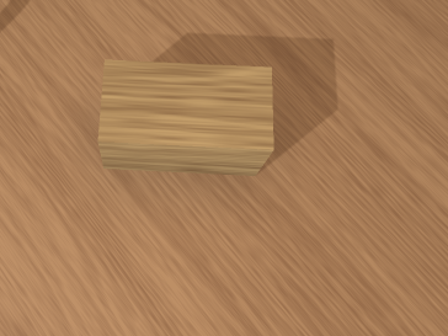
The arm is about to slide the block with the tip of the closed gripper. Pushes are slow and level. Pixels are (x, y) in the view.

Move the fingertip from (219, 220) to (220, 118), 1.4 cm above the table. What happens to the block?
It slides, and turns counterclockwise by about 45° (seen from above).
